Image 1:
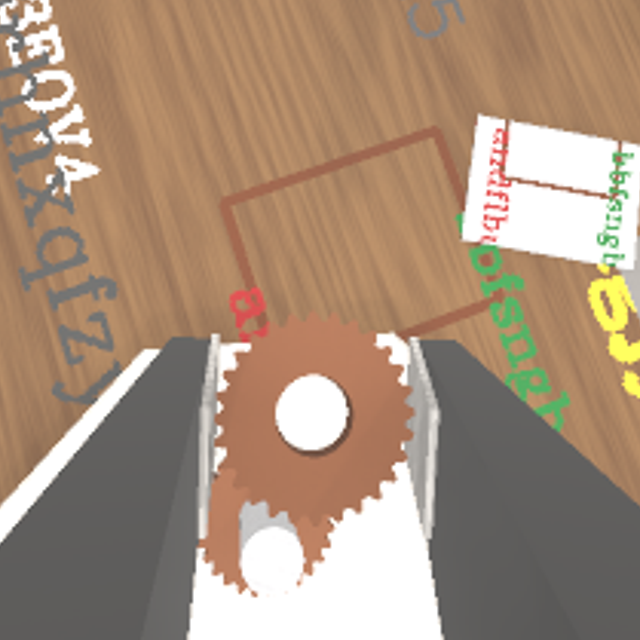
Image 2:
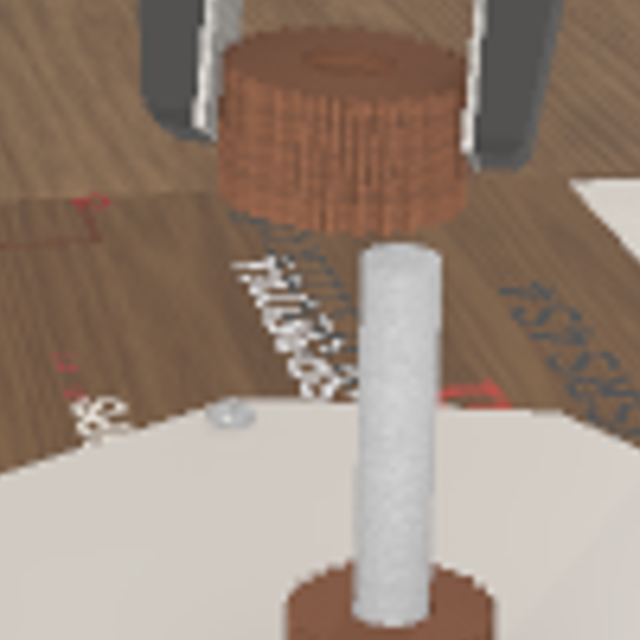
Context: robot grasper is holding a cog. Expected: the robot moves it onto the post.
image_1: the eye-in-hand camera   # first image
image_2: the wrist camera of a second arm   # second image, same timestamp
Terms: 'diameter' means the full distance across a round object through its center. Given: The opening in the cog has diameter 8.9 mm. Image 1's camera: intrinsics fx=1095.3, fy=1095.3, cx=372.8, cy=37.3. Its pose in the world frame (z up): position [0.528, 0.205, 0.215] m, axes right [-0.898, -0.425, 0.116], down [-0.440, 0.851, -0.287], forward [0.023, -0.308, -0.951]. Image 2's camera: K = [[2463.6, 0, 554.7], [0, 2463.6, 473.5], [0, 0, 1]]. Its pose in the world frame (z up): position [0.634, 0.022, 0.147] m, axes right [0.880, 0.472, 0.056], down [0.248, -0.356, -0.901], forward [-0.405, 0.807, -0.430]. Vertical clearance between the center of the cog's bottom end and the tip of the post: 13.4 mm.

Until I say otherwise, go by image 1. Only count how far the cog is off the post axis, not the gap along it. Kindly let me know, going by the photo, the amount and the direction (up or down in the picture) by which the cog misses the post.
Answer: Up, 19 mm

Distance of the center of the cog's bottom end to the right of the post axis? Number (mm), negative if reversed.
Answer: 4
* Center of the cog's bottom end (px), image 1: (311, 412)
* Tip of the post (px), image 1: (272, 561)
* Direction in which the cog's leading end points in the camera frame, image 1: [-0.08, 0.29, 0.95]
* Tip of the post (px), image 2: (402, 258)
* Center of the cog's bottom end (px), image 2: (342, 191)
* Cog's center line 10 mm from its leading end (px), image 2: (347, 87)
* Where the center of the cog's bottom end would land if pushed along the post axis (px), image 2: (339, 324)
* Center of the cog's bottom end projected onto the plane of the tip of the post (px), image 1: (305, 408)

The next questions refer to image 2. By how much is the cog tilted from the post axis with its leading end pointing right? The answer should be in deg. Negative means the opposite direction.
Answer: -2

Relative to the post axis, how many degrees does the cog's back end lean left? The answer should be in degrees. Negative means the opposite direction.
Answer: -2
